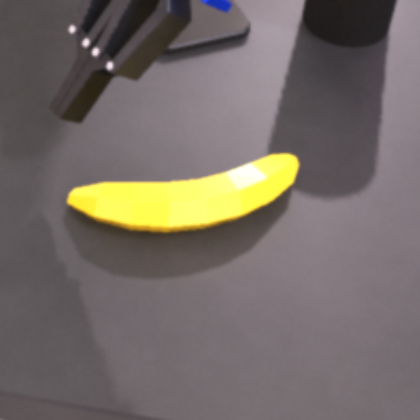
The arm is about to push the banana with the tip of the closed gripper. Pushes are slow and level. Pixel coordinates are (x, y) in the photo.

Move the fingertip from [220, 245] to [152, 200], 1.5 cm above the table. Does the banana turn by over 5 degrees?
Yes
